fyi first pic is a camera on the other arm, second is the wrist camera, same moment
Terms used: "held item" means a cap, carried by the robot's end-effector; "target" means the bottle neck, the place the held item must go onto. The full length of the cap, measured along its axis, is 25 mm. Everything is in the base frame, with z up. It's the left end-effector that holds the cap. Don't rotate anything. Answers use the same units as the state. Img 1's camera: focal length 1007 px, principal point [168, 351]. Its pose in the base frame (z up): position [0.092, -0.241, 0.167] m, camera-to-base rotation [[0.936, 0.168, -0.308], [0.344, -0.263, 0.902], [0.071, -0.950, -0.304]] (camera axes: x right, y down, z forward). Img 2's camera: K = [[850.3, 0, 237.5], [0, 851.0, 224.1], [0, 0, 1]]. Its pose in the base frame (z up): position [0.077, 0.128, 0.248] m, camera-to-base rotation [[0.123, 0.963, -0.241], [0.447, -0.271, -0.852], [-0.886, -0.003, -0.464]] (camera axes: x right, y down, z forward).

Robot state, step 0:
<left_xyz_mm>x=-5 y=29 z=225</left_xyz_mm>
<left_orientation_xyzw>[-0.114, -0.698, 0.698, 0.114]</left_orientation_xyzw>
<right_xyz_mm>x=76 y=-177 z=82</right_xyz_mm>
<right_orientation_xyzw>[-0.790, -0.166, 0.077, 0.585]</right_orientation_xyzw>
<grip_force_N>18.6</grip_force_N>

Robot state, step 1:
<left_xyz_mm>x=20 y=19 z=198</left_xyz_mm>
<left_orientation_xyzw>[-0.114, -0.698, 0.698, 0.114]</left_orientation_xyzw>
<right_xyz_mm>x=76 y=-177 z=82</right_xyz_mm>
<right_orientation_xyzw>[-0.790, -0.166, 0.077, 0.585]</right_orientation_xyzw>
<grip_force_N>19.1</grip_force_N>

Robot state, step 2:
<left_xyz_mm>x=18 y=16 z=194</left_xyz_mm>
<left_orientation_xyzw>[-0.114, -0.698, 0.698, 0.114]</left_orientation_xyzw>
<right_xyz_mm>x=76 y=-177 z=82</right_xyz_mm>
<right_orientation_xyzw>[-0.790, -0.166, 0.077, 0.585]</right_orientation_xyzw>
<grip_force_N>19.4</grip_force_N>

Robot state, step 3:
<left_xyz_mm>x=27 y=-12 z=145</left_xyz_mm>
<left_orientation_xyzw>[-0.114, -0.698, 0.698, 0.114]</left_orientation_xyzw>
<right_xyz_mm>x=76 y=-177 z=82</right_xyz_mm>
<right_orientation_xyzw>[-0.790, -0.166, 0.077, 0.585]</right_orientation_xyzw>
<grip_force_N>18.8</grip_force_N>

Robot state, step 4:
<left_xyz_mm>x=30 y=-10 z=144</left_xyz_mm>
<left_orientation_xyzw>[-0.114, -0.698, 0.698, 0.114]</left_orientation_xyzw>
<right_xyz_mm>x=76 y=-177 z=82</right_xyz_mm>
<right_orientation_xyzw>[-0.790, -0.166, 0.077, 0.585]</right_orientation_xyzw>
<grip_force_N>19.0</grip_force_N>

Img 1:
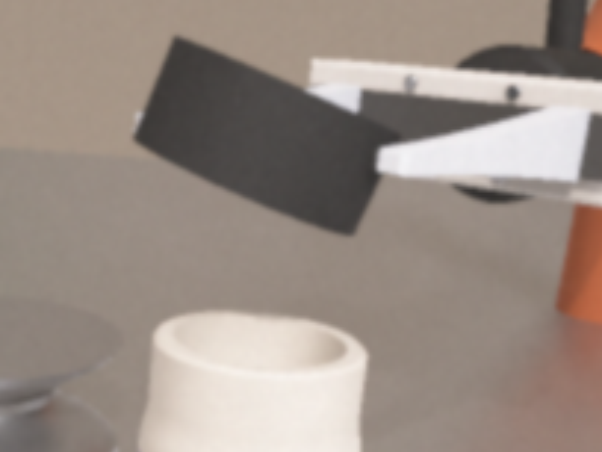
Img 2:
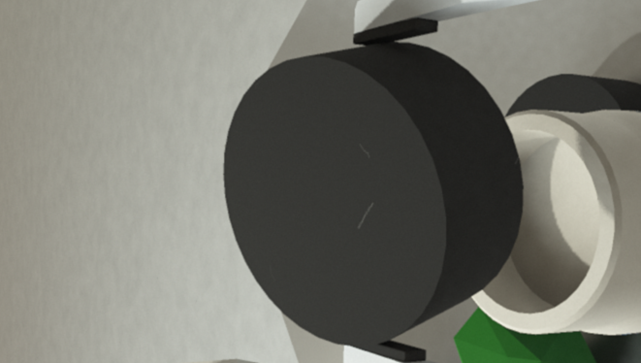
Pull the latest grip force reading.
19.0 N

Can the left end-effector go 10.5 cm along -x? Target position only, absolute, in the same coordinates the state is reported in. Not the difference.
x=-75 y=-10 z=144

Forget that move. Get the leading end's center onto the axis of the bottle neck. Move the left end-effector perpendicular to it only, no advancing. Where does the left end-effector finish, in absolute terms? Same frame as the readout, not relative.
x=39 y=-13 z=144
